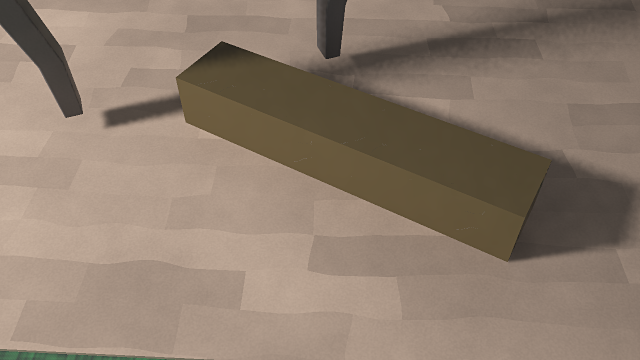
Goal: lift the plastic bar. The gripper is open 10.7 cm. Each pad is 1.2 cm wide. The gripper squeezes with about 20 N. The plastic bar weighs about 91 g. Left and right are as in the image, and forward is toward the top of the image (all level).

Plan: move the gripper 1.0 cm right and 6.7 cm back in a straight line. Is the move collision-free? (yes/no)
no
